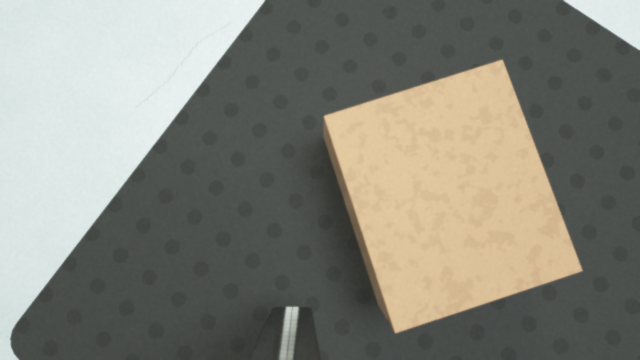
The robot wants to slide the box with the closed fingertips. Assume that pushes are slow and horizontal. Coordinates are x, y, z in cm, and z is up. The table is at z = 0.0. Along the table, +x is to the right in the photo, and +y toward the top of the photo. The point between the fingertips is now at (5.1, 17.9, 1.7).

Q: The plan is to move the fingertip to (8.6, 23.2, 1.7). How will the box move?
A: It slides, and turns clockwise by about 15° (seen from above).
